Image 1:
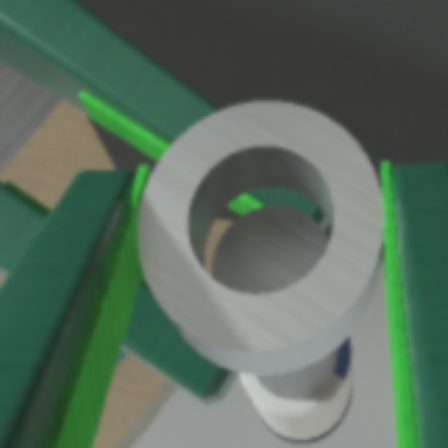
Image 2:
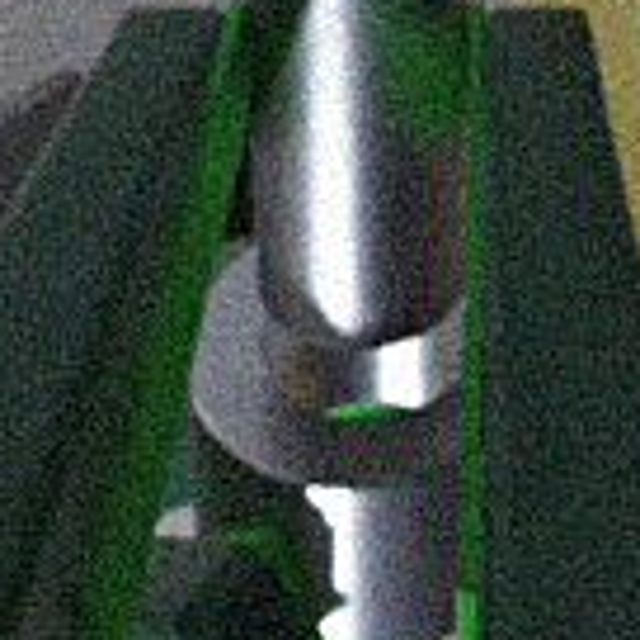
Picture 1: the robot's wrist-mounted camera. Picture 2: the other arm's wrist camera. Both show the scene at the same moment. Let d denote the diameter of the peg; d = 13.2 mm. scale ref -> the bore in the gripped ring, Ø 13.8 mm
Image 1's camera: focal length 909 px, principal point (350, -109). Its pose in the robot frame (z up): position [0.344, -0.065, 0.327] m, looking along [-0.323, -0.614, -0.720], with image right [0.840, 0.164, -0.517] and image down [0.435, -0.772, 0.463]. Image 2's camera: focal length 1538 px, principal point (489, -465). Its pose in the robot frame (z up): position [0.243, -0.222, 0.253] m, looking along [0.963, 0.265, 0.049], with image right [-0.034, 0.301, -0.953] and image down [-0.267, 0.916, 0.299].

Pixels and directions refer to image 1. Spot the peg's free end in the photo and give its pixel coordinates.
(272, 266)
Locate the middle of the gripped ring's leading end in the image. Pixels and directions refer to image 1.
(270, 252)
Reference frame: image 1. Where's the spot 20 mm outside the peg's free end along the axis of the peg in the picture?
(257, 207)
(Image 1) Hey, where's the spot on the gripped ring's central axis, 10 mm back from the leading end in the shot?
(263, 223)
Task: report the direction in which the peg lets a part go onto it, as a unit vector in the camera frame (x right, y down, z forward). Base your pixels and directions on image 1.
[0.00, 0.60, 0.80]
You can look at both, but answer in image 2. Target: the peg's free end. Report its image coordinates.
(364, 269)
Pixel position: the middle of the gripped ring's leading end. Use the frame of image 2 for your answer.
(369, 329)
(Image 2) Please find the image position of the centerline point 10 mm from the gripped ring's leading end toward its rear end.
(372, 457)
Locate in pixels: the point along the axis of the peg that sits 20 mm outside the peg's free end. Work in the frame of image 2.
(370, 525)
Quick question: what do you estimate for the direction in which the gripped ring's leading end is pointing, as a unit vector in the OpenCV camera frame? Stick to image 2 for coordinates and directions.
[0.00, -0.96, -0.27]
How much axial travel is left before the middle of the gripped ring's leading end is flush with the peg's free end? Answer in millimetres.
4.5 mm
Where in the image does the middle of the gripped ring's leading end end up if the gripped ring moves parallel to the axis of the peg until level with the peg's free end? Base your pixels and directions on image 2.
(368, 270)
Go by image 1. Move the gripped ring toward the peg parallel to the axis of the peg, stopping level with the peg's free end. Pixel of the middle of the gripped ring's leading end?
(273, 264)
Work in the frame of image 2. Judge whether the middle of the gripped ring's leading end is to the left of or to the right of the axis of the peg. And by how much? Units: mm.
right, 0.2 mm
